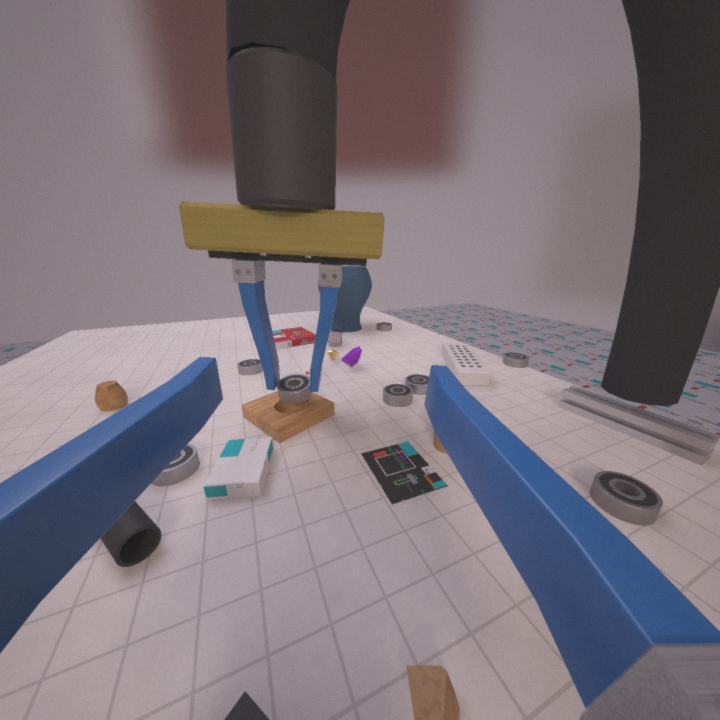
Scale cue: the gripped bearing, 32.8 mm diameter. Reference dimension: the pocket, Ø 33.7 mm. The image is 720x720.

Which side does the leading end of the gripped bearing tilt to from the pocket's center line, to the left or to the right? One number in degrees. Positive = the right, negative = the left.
2
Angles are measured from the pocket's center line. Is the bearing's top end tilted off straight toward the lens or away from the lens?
Toward the lens, 10 degrees.
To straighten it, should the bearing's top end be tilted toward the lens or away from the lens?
Away from the lens, 10 degrees.
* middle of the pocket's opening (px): (291, 404)
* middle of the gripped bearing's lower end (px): (295, 393)
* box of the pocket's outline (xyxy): [274, 396, 309, 413]
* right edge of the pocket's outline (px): (309, 402)
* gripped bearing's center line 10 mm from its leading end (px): (294, 384)
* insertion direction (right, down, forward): [0.01, 0.94, 0.34]
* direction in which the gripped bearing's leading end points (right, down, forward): [0.00, 0.87, 0.50]
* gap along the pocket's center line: 10 mm
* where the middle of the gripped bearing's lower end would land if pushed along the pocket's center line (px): (296, 402)
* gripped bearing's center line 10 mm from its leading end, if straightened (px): (294, 383)
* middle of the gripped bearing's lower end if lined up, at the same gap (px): (291, 395)
